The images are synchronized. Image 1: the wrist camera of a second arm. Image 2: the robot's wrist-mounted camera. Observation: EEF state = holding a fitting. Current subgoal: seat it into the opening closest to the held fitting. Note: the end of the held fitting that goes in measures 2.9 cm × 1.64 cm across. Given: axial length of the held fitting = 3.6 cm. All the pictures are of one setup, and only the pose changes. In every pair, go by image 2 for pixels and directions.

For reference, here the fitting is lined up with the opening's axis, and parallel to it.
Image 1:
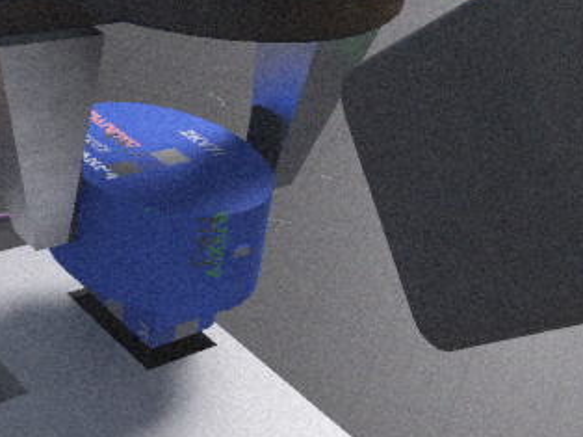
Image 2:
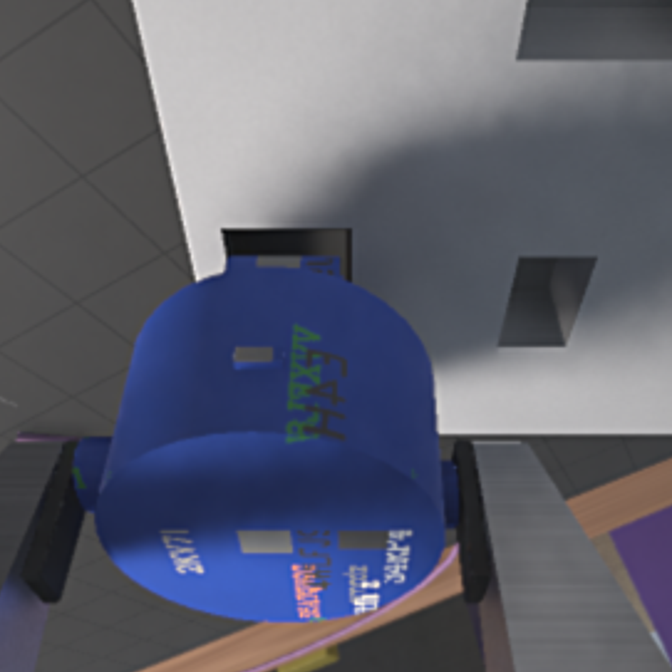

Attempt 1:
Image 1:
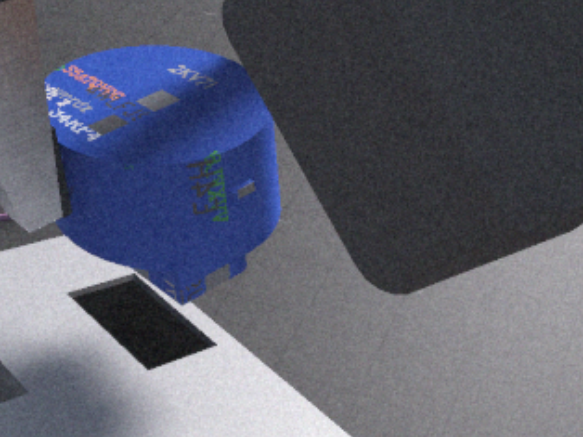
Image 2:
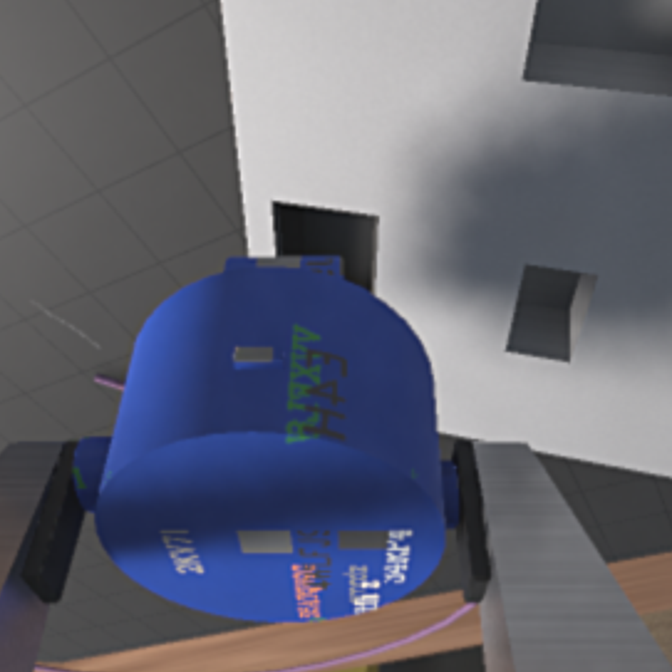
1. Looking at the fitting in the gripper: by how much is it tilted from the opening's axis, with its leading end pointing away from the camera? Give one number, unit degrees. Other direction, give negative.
0.0
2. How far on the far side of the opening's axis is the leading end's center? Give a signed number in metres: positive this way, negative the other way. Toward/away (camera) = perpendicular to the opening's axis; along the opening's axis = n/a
-0.0067
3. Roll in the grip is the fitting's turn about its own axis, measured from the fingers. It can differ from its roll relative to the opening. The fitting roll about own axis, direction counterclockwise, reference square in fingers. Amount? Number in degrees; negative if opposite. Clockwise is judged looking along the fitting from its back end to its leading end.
0.0
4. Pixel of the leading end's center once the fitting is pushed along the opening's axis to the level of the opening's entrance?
(324,248)
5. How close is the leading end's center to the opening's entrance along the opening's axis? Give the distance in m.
0.0196 m

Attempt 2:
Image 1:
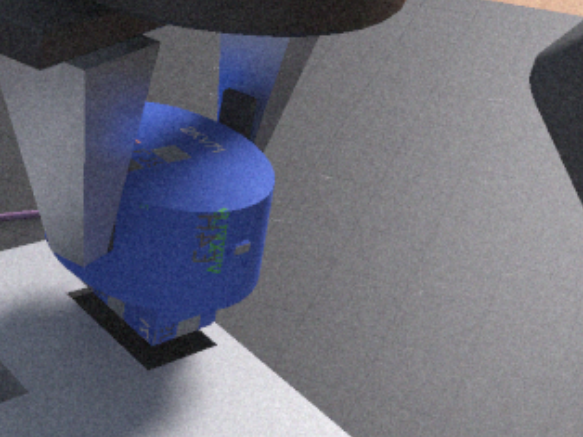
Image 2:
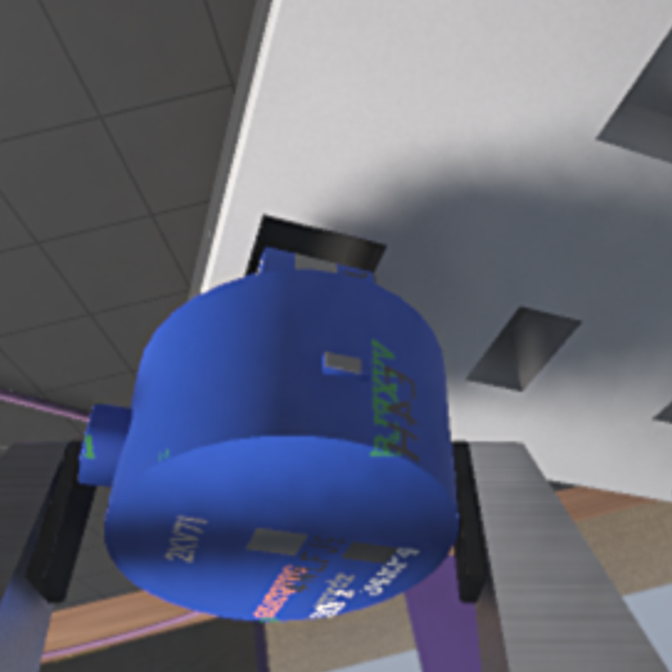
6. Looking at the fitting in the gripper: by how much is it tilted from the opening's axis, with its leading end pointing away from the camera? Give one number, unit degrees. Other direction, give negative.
-0.2
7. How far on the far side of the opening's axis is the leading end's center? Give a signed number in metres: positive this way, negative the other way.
0.0000
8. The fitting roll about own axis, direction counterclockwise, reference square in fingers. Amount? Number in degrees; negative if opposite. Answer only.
-18.4
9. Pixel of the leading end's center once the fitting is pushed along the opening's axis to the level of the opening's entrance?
(296,301)
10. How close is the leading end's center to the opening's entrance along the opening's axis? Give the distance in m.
0.0045 m

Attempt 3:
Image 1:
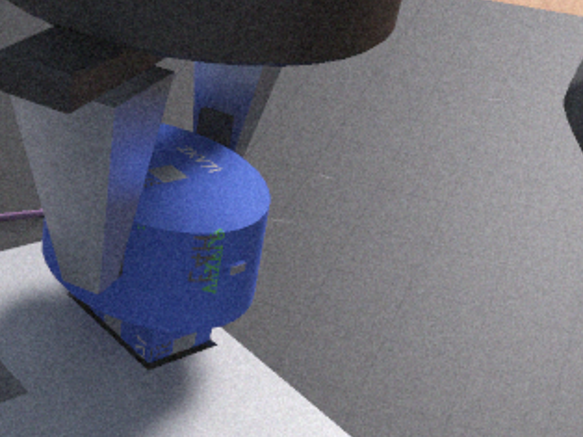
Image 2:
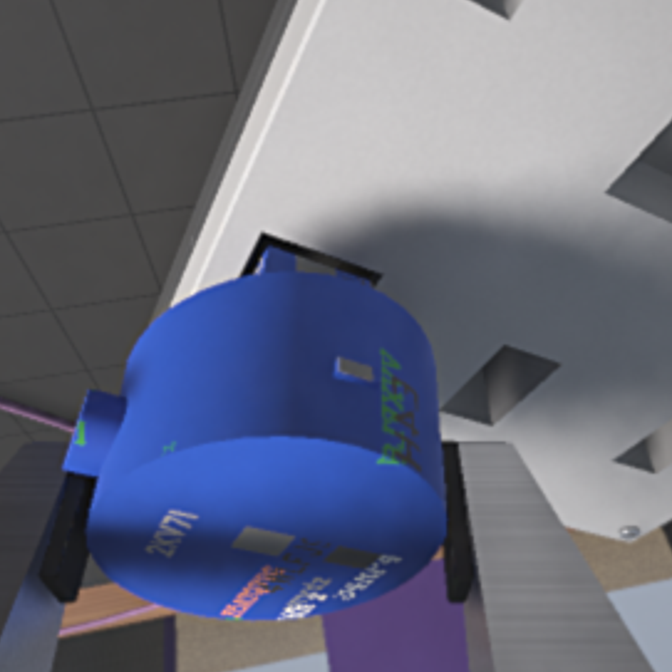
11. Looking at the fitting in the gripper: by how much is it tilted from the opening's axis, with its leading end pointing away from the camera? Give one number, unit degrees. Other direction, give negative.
0.0
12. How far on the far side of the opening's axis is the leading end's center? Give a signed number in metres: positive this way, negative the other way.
0.0001
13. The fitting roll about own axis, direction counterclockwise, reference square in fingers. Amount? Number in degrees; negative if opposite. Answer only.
-25.6
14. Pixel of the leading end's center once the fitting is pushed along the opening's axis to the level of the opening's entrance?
(284,321)
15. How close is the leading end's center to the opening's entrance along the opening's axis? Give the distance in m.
0.0002 m
